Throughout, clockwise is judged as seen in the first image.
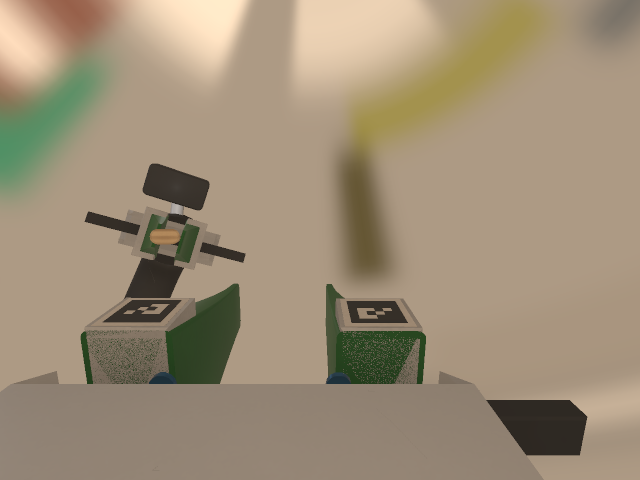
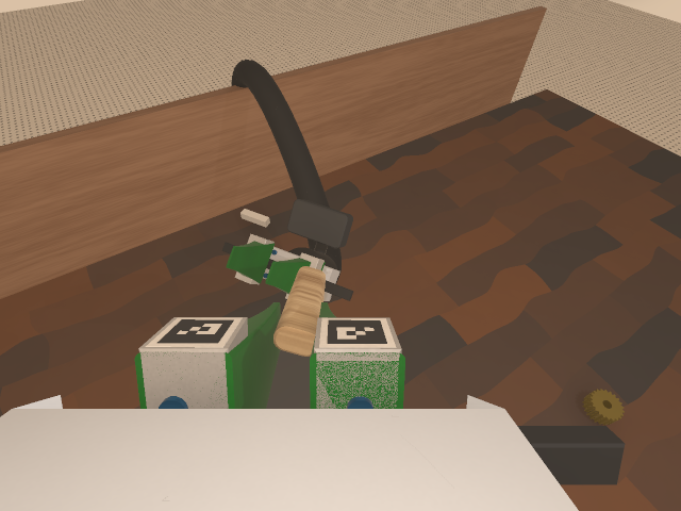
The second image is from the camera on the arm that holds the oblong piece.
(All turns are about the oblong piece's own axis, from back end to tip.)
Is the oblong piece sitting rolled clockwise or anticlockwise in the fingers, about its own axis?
Anticlockwise

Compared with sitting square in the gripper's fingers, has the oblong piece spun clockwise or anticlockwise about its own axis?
Anticlockwise
